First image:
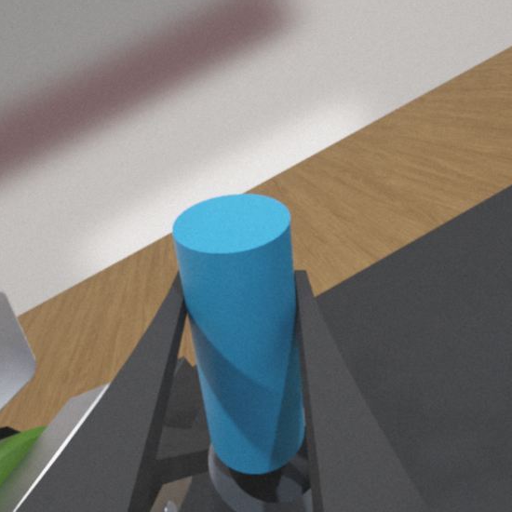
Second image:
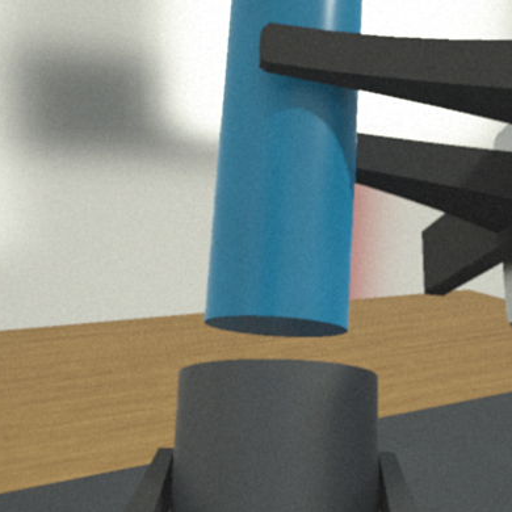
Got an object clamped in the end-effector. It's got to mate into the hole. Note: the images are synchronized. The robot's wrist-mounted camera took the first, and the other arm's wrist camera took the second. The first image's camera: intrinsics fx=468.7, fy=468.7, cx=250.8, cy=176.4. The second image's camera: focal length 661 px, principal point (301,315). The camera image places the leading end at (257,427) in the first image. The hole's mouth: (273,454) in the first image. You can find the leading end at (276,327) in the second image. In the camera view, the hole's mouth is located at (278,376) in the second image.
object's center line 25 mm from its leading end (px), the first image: (246,338)
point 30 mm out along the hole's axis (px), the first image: (276,347)
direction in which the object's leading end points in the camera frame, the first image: [0.09, 0.91, 0.41]
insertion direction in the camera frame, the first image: [0.00, 0.92, 0.40]
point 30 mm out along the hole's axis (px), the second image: (283,184)
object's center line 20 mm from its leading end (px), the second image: (285,191)
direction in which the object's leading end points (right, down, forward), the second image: [-0.06, 0.99, -0.16]
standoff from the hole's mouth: 6 mm
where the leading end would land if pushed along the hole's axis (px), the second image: (275,371)
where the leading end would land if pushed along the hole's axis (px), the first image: (257,447)

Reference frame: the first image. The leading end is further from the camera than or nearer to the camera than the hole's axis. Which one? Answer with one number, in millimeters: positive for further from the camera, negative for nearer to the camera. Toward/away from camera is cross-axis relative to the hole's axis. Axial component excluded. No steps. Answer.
1

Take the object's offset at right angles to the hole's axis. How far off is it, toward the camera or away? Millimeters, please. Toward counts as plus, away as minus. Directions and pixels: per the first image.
-1 mm

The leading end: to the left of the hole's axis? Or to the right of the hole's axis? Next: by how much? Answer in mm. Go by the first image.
4 mm left

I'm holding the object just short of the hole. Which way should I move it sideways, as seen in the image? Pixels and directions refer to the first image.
Right.

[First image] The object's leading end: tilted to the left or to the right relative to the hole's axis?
right

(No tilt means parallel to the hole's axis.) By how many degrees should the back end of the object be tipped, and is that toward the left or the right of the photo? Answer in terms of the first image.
5°, toward the right.

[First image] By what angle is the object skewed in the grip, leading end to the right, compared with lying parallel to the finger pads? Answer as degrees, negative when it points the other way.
6

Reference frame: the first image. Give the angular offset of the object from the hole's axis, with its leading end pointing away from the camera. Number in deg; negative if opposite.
1
